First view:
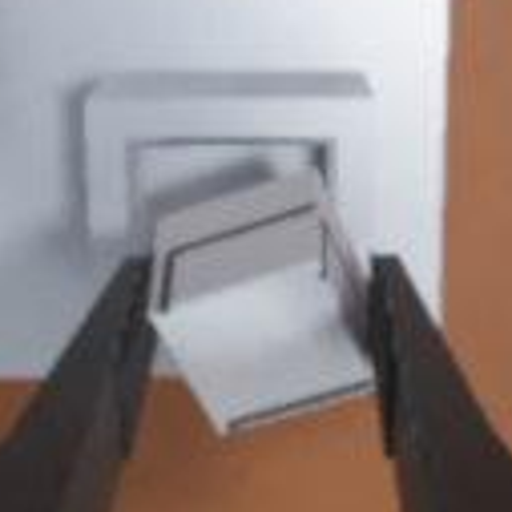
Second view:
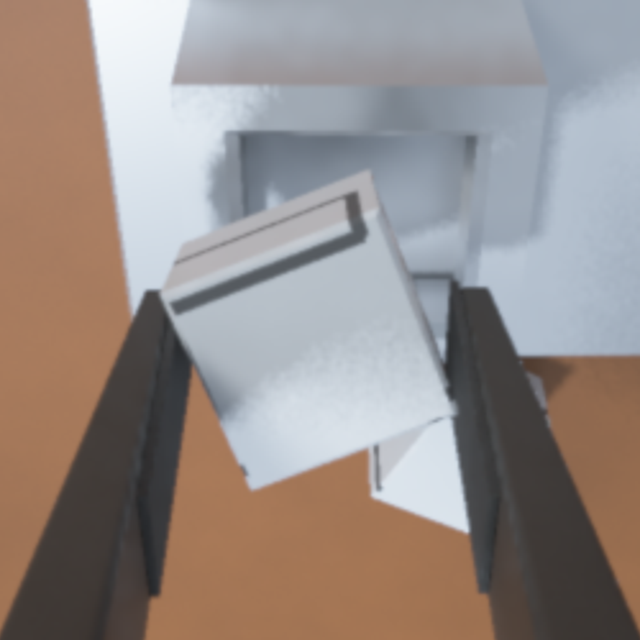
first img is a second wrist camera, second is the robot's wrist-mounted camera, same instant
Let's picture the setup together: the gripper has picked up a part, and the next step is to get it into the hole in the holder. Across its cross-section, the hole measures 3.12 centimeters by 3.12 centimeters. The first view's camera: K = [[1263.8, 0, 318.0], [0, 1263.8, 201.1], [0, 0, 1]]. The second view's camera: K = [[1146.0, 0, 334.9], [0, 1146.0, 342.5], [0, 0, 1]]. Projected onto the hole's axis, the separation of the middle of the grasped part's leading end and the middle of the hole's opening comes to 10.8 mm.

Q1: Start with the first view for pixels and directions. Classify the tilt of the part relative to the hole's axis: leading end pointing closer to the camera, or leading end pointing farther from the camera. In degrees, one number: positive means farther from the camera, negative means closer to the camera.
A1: -21
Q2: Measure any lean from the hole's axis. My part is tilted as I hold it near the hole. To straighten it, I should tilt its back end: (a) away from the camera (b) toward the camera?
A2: b
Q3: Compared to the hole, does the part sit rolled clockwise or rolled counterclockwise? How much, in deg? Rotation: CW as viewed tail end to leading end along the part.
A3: 22° counterclockwise
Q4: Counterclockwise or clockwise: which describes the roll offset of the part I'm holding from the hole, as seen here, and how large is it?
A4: Counterclockwise, 22°.
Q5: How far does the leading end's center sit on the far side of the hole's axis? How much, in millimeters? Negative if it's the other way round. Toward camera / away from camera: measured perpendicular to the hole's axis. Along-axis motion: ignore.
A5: -1.5
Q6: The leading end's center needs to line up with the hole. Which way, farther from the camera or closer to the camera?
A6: Farther
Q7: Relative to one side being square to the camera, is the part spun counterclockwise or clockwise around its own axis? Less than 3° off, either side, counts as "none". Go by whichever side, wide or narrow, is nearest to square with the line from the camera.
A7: Counterclockwise
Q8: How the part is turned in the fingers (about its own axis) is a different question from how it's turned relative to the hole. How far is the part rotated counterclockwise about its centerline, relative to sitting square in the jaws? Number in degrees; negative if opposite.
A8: 22
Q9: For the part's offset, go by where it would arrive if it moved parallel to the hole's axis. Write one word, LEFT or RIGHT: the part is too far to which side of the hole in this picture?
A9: RIGHT
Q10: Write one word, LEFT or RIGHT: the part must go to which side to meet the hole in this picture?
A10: LEFT
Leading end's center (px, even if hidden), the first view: x=268, y=252
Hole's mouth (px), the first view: x=232, y=239
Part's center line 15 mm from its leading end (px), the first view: x=266, y=313
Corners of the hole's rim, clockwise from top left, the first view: x=135, y=148, x=326, y=147, x=326, y=327, x=141, y=328
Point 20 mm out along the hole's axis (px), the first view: x=228, y=276
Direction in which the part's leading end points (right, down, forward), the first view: [-0.02, -0.58, 0.82]
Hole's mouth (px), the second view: x=356, y=241
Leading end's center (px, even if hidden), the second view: x=312, y=295
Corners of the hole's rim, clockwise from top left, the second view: x=237, y=142, x=479, y=142, x=461, y=329, x=248, y=329
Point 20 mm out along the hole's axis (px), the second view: x=360, y=333
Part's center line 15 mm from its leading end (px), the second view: x=312, y=331
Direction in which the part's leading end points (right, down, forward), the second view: [-0.02, -0.32, 0.95]
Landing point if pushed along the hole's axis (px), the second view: x=313, y=248
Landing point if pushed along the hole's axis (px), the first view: x=268, y=233
